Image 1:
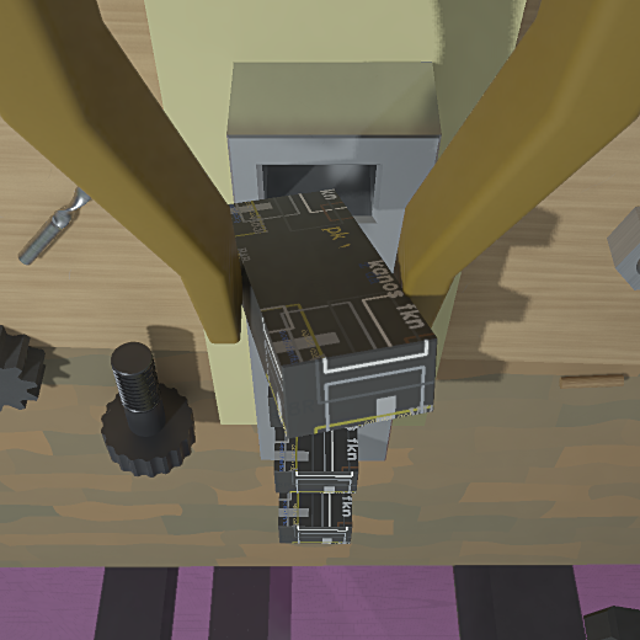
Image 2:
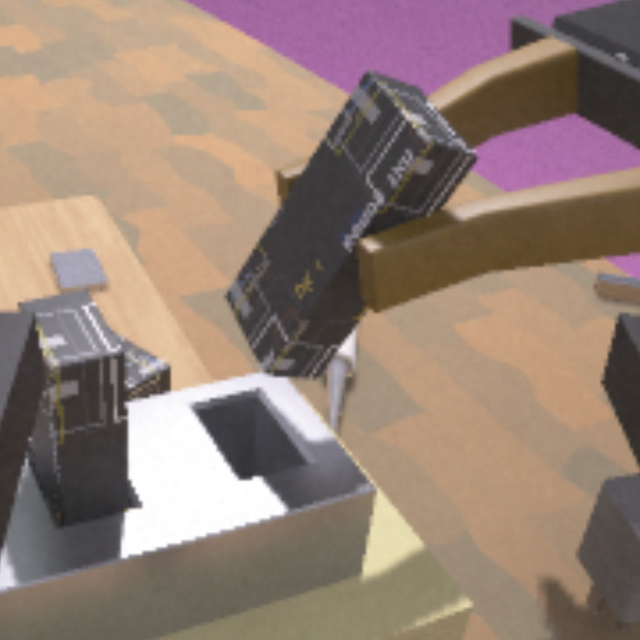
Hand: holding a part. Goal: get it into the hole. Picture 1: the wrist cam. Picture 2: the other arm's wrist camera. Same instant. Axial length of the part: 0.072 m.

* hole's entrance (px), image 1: [318, 194]
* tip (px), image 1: [280, 227]
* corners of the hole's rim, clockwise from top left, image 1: [261, 168], [377, 168], [372, 219], [265, 219]
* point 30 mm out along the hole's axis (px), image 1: [318, 277]
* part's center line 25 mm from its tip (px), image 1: [302, 272]
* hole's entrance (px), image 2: [250, 431]
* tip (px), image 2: [269, 338]
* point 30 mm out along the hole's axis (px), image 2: [256, 334]
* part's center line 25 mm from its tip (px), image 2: [318, 265]
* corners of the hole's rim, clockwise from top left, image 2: [194, 406], [258, 391], [309, 459], [241, 477]
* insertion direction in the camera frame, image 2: [-0.05, 0.81, 0.59]
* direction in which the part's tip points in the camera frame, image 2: [-0.46, 0.67, 0.58]
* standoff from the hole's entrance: 20.9 mm
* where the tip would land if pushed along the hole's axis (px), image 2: [264, 403]
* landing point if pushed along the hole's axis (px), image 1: [282, 170]
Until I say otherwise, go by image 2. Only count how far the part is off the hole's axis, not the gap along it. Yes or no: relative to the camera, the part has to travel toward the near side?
Yes
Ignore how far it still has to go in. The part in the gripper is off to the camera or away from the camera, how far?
Away from the camera, 12.8 mm.
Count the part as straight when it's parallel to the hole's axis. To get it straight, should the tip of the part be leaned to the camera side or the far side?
Lean it 3° to the camera side.
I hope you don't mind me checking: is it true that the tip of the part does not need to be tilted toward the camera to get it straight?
No
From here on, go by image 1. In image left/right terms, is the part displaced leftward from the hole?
Yes
